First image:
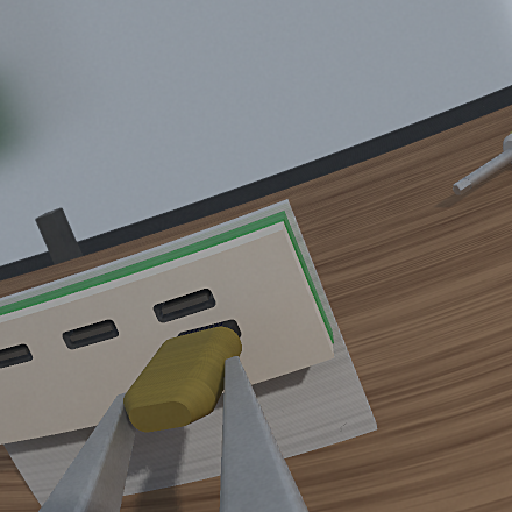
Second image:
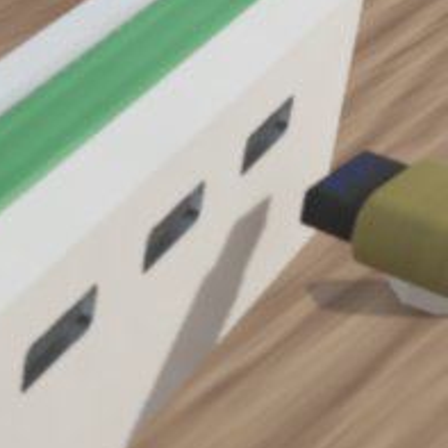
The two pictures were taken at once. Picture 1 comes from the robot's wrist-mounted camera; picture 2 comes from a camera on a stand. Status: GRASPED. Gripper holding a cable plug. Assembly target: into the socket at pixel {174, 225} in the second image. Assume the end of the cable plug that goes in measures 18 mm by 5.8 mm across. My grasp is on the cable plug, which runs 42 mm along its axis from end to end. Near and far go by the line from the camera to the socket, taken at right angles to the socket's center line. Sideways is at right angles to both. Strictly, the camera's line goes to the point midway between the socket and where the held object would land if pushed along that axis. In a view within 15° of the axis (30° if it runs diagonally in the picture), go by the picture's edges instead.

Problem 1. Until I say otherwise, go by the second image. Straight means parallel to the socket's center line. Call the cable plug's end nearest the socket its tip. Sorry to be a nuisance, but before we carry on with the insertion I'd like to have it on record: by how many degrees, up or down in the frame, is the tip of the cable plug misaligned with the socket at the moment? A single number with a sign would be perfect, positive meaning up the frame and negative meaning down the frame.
+4°
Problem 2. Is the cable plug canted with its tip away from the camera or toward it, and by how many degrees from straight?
Tip away from the camera, 8°
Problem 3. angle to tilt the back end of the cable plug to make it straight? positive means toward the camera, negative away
-8°
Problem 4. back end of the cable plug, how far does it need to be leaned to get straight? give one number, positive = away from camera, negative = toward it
+8°
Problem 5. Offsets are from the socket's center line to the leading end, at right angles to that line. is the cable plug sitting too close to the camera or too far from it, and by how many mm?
too far from the camera, 36.6 mm
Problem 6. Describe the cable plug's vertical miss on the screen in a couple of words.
Too far up
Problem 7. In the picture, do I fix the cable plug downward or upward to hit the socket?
Fix it downward in the picture.
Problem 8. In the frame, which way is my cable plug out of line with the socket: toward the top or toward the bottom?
top
